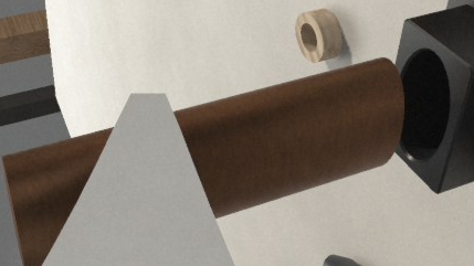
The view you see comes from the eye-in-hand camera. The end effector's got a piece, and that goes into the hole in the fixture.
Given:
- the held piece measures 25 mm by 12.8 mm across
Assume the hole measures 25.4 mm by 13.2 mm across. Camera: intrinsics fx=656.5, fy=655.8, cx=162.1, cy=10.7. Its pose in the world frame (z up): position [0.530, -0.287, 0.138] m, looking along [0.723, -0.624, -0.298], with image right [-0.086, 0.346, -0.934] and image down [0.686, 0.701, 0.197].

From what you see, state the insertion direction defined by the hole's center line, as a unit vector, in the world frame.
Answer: [0.00, 0.00, -1.00]

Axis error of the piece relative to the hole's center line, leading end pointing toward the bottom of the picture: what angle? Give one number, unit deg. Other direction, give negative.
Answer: 0.0

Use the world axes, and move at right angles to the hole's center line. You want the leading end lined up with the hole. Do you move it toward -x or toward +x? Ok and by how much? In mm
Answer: +x, 2 mm

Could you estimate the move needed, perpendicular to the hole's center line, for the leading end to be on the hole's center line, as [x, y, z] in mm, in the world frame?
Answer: [1.7, 0.3, 0.0]

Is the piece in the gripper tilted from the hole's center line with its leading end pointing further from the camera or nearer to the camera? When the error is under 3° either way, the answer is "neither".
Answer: neither

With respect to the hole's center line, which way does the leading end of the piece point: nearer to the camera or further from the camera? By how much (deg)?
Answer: 0.0°

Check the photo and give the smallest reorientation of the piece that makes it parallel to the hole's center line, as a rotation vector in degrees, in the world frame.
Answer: [0, 0, 0]

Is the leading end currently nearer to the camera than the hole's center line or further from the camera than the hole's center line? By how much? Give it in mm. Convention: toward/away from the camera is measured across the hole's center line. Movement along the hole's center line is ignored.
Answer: nearer, 1 mm

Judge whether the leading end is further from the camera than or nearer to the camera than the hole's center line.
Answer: nearer
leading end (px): [378, 113]
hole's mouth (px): [420, 107]
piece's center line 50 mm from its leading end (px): [122, 188]
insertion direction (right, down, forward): [0.93, -0.20, 0.30]
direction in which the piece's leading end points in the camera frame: [0.93, -0.20, 0.30]
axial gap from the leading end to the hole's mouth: 10 mm
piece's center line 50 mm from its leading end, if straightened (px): [122, 188]
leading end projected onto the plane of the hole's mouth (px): [422, 101]
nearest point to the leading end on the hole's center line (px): [376, 120]
